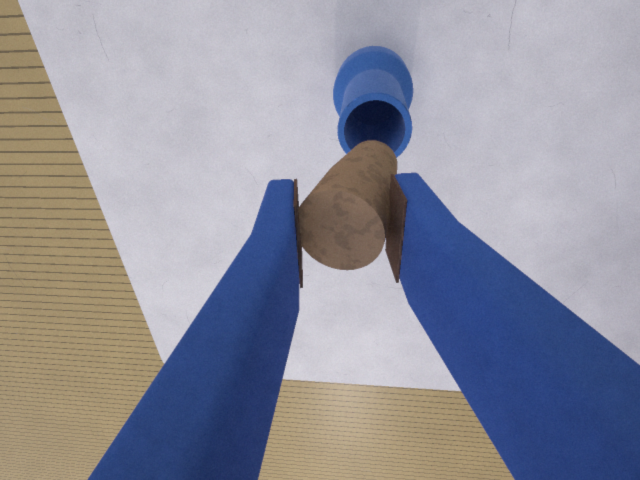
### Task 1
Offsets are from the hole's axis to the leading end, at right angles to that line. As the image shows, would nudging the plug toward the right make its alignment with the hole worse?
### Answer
No

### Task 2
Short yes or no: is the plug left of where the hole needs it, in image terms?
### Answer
Yes

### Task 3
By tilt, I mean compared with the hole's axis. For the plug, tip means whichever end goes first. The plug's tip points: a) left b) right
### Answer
b

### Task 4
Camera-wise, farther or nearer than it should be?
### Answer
Farther

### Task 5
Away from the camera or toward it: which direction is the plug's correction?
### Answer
Toward the camera.
